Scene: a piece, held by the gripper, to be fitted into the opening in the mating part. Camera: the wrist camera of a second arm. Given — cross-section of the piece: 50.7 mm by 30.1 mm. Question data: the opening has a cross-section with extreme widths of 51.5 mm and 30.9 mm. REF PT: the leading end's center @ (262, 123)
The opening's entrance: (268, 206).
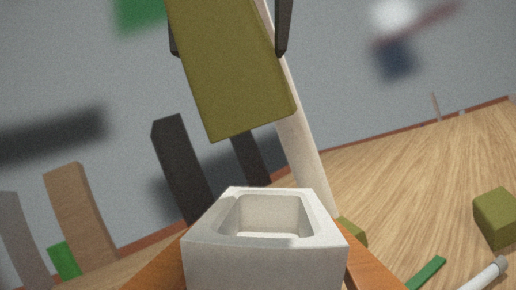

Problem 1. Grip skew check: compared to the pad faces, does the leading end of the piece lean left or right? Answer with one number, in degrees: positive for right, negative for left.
21
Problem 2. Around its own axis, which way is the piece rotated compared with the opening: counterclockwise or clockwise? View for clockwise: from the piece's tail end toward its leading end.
Clockwise
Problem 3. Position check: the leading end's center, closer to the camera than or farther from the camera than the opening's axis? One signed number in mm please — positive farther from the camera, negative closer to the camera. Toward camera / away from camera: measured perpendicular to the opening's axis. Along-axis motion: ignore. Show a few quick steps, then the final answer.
Leading end at (262, 123), opening at (268, 206)
Gap along the axis ≈ 33.7 mm
Pushed straight in, it lands at (261, 202)
Its miss has a component of 4.7 px farther from the camera
Scale that way ≈ 0.73 px/mm
Offset = 4.7 / 0.73 = 6.4 mm
So: 6.4
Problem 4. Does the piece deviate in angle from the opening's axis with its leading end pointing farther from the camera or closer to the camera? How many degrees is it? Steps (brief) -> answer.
If it were straight, the piece would be seen about 93° from end-on
It's seen about 88° from end-on
Its tail end leans 93 - 88 = 5° closer to the camera, so its leading end points farther from the camera
So: 5 degrees farther
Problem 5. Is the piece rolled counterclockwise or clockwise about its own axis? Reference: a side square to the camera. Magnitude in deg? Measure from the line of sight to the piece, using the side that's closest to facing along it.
12 degrees clockwise
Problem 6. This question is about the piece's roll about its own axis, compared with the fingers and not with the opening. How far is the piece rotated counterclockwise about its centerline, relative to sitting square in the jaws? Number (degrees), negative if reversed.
-14
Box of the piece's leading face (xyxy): [207, 109, 297, 145]
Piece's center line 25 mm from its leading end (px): (241, 67)
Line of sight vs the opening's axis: 71 degrees
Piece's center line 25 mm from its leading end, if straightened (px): (263, 65)
